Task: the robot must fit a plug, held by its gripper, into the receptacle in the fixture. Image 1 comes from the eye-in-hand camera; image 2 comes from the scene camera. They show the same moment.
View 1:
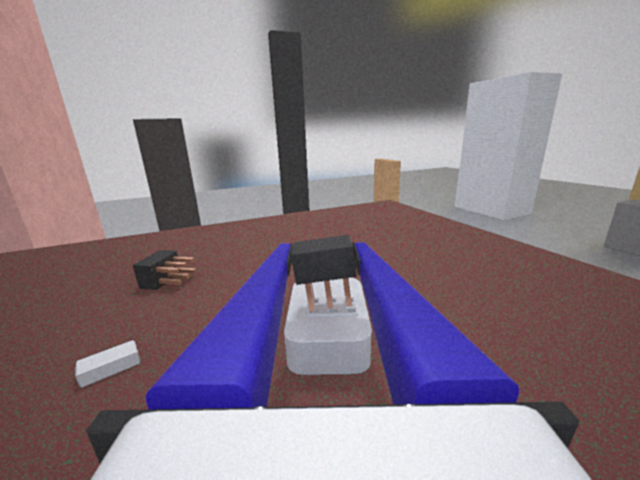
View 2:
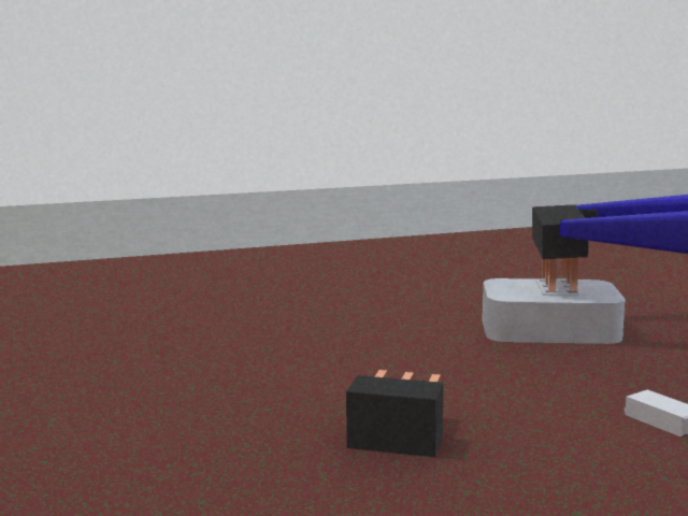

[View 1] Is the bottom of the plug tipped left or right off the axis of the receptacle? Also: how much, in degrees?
right, 6°

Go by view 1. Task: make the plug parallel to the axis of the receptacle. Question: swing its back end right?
yes

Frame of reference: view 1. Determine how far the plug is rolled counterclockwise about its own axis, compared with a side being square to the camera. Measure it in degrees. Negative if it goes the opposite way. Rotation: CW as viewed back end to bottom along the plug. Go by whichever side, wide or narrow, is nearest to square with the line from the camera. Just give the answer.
-2

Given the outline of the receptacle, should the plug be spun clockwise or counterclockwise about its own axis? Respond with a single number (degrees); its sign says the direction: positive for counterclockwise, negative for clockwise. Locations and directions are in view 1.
-2

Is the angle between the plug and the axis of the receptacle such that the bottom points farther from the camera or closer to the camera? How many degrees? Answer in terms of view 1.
closer, 3°

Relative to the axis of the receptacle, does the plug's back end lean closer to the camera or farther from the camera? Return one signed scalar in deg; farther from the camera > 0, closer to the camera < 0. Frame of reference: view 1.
3

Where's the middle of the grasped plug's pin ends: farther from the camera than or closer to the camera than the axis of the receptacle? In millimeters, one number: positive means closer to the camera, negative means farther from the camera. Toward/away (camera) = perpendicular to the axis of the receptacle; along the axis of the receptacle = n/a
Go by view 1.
0.5
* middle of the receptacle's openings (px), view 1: [332, 304]
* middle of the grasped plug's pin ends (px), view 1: [330, 302]
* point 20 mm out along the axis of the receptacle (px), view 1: [331, 278]
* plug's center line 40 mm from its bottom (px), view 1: [321, 245]
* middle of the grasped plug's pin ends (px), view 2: [559, 283]
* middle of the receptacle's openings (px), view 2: [557, 285]
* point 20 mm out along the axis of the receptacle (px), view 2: [559, 252]
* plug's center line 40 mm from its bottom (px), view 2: [559, 216]
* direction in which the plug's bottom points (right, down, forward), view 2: [0.07, 0.94, 0.32]
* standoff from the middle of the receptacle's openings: 2.1 mm
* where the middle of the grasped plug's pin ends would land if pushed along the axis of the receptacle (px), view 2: [559, 286]
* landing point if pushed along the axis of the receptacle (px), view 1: [330, 305]

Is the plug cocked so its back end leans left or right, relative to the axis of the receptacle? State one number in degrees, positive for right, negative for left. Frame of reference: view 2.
-2

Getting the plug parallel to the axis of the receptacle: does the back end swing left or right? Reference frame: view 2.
right
